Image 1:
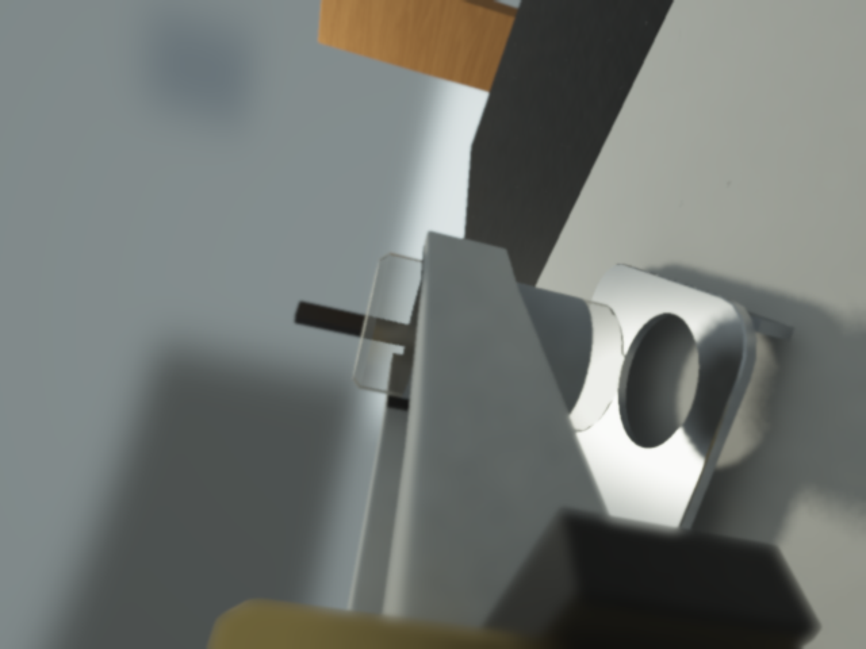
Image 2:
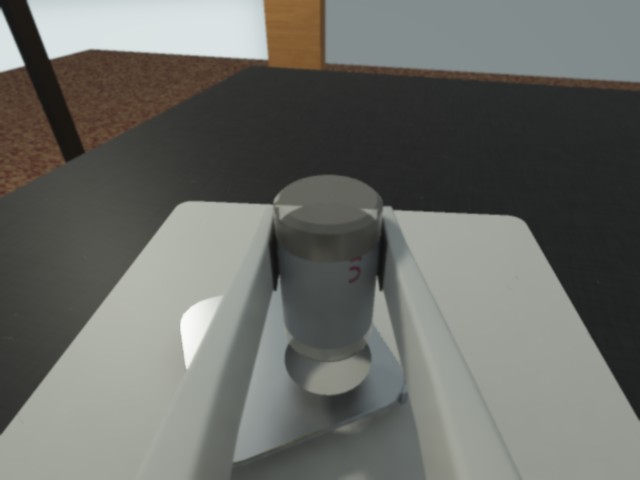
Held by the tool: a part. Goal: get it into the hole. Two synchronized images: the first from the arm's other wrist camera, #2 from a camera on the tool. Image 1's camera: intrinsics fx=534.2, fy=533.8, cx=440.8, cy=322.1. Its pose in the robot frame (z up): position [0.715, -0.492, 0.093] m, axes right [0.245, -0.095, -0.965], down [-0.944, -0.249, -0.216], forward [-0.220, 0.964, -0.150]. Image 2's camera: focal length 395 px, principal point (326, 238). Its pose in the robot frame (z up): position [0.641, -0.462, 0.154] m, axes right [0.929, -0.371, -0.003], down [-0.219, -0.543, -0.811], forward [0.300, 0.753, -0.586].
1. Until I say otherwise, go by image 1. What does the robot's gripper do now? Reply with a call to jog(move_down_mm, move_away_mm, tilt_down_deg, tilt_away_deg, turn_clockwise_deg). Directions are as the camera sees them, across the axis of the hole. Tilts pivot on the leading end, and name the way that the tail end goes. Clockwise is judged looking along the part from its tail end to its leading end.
jog(-0.5, 0.7, 0, 0, 0)

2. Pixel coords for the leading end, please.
(593, 368)

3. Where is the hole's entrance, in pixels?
(652, 379)

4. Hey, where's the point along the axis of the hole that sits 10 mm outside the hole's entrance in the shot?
(619, 372)

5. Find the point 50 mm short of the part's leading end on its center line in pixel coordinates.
(413, 328)

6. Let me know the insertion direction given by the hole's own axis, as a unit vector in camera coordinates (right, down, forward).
[0.96, 0.22, 0.15]

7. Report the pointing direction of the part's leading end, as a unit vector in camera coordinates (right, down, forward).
[0.96, 0.22, 0.15]

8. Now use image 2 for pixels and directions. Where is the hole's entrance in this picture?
(327, 355)

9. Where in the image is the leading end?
(327, 329)

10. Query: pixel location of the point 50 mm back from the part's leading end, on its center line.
(328, 228)

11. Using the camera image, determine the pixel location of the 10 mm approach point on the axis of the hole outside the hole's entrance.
(327, 340)

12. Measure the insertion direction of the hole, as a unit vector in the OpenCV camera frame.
[0.00, 0.81, 0.59]

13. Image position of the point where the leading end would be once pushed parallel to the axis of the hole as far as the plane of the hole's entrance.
(327, 357)

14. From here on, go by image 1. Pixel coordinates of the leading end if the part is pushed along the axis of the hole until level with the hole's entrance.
(653, 381)
